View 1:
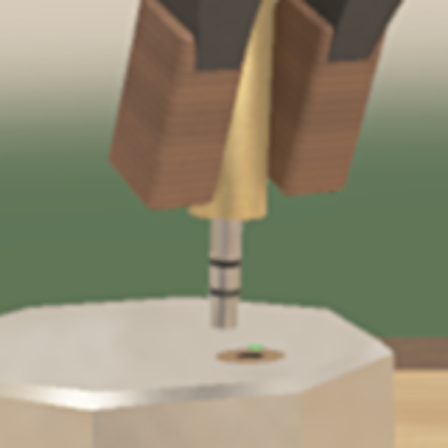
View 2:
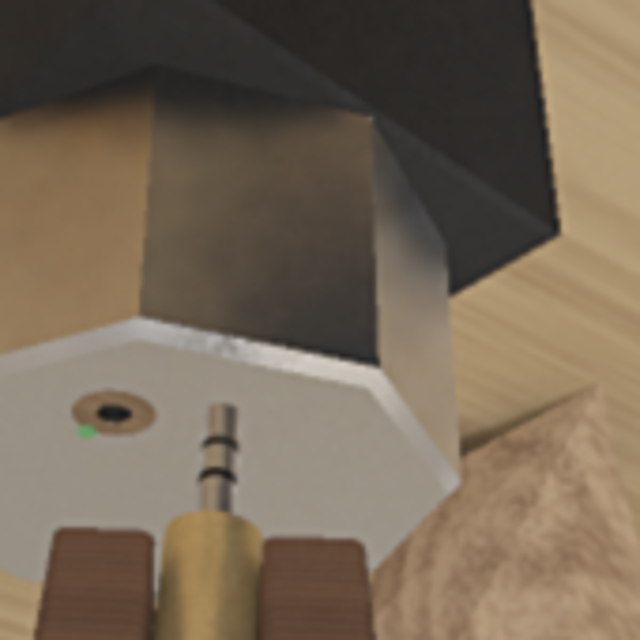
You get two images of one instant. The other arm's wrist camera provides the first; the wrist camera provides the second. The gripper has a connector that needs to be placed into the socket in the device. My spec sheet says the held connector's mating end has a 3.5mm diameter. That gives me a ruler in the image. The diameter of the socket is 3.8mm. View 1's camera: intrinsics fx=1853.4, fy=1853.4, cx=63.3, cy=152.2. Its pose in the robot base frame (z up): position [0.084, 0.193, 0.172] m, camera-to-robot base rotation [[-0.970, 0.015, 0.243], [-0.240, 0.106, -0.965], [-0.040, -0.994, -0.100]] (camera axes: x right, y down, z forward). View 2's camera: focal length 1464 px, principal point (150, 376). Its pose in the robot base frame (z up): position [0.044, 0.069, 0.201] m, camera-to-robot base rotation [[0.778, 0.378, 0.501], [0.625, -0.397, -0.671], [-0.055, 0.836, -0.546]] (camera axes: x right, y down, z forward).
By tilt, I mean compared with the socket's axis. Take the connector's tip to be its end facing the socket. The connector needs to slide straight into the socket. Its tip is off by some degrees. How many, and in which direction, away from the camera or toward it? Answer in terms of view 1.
2.4 degrees, away from the camera.
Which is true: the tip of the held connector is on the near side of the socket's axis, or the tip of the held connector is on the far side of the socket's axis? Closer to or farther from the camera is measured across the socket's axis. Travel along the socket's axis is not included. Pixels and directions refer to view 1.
Near side
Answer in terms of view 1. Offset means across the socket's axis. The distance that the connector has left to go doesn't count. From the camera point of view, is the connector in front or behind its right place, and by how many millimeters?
In front, 16.5 mm
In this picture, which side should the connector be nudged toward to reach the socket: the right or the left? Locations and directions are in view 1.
It should be nudged toward the right.
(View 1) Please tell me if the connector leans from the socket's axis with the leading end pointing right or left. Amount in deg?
3.9° left
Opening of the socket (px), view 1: (250, 356)
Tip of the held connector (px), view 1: (222, 329)
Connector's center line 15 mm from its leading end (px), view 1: (227, 204)
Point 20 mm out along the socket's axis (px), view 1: (245, 200)
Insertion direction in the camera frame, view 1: [0.04, 0.99, 0.10]
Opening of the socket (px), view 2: (114, 413)
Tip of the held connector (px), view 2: (223, 409)
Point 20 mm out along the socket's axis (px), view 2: (99, 589)
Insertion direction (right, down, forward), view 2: [0.05, -0.84, 0.55]
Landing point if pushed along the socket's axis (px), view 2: (225, 349)
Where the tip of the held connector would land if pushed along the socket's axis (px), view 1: (224, 386)
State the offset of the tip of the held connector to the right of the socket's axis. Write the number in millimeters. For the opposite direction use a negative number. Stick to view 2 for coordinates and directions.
10.7
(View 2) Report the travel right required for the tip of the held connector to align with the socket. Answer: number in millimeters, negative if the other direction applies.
-10.7
